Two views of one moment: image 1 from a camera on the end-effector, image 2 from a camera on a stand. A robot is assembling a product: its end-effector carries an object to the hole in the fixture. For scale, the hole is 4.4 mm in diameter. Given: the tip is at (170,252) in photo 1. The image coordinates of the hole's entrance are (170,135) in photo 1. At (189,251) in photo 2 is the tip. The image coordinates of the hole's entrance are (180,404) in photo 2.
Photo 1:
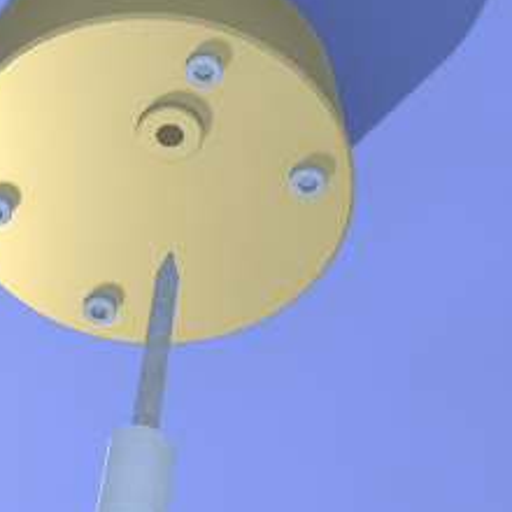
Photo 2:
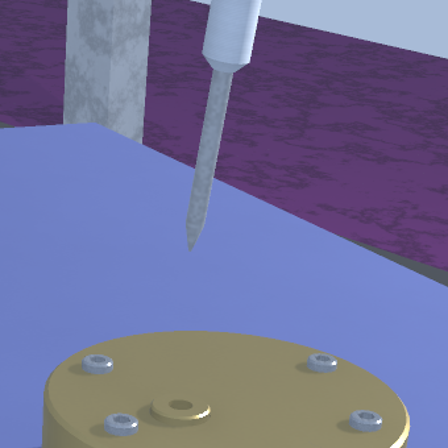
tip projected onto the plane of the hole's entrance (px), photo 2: (176,407)
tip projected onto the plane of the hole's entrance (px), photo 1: (170,128)
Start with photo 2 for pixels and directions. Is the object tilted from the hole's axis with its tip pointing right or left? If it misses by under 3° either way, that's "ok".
left
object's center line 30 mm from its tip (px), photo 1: (143,437)
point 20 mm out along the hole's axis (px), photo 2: (189,295)
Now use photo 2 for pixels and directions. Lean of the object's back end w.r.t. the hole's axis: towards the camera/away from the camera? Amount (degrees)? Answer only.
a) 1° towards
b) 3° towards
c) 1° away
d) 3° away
b
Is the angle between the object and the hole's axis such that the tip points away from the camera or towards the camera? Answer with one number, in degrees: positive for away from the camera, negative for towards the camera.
+3
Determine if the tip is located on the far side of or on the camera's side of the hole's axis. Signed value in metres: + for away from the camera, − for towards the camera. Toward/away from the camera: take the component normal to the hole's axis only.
-0.0011
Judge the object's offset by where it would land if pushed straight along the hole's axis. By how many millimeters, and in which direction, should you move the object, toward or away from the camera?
1.1 mm away from the camera
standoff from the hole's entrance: 0.0280 m
